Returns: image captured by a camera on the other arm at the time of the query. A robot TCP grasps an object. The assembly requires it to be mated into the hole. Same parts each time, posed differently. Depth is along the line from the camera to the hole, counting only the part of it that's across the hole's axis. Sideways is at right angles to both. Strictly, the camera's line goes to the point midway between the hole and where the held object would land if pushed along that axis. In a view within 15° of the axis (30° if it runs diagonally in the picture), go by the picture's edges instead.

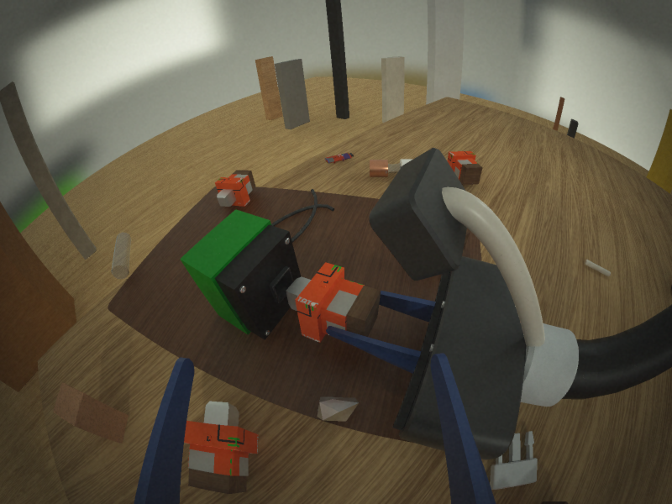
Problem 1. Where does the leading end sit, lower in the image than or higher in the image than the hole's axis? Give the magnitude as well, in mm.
Lower, 1 mm
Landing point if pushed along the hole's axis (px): (283, 287)

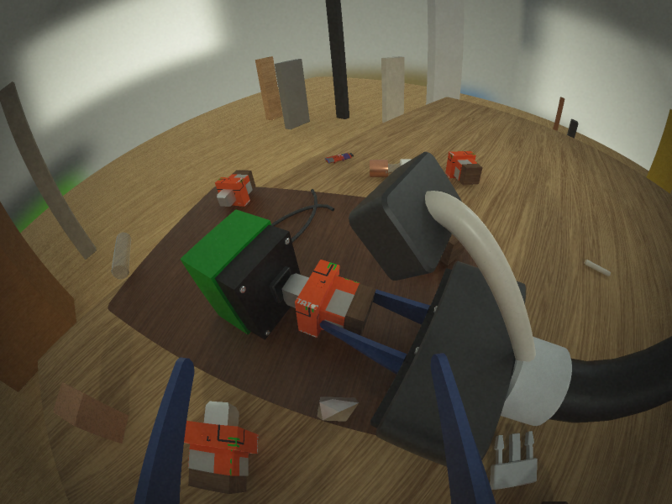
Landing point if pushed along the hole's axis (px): (283, 285)

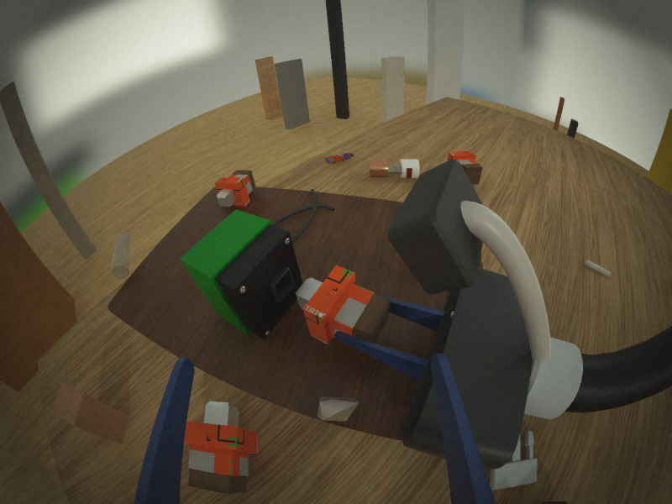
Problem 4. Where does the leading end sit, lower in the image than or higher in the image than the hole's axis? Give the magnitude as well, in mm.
Higher, 2 mm
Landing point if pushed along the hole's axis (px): (285, 284)

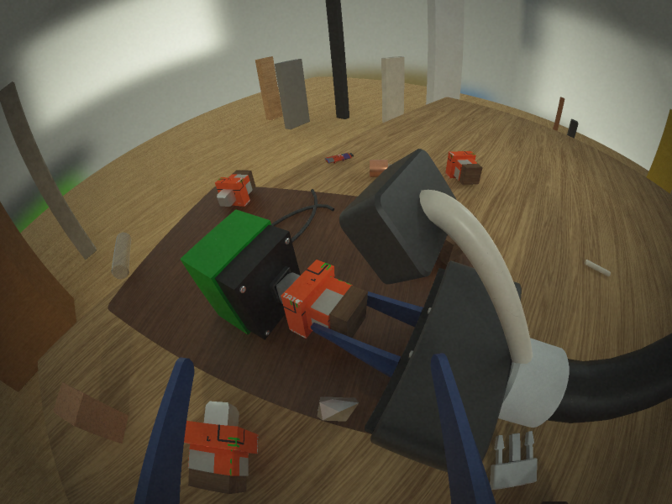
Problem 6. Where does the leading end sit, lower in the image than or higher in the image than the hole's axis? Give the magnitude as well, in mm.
Lower, 1 mm
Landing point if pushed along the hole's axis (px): (283, 286)

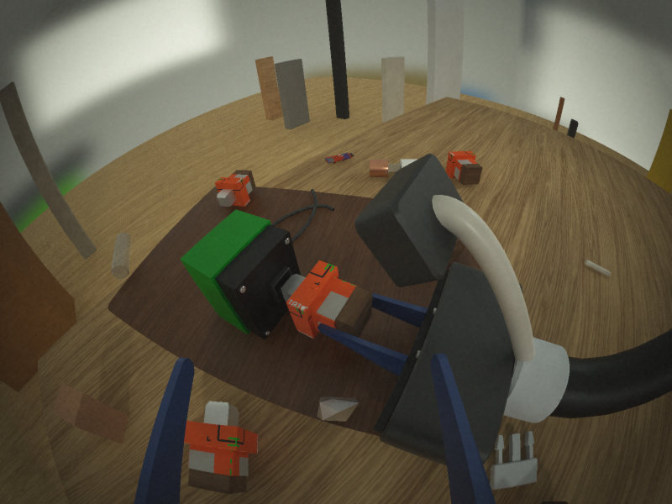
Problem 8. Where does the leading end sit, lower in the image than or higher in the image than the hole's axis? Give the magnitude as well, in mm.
0 mm
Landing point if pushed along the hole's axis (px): (284, 285)

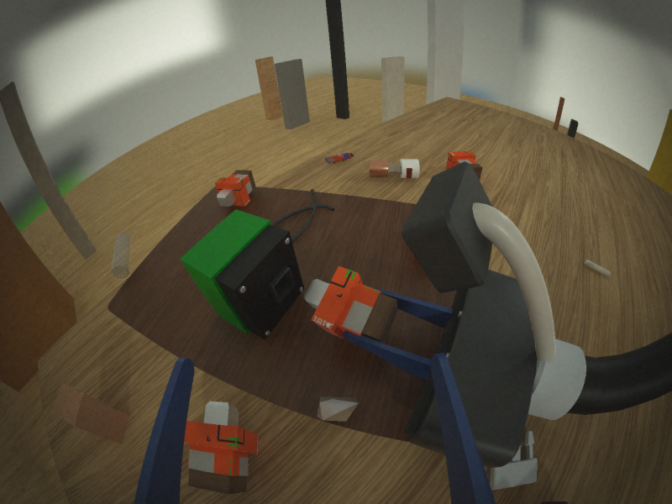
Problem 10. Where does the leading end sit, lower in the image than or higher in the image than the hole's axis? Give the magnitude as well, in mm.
Higher, 4 mm
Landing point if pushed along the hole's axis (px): (289, 282)

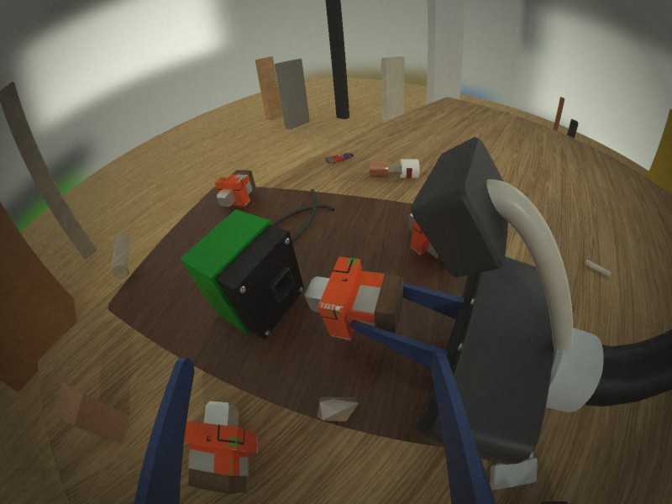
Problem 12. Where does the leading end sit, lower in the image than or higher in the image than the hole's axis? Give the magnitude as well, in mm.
Higher, 3 mm
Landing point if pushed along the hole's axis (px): (282, 280)

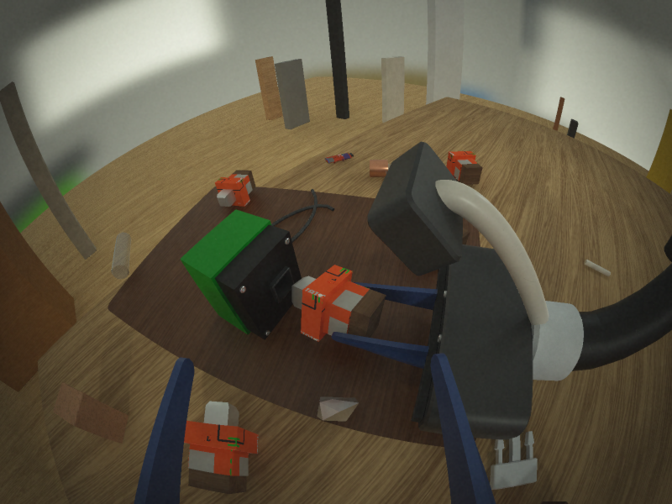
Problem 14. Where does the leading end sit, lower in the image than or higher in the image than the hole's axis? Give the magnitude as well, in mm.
Higher, 2 mm
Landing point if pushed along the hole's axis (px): (286, 284)
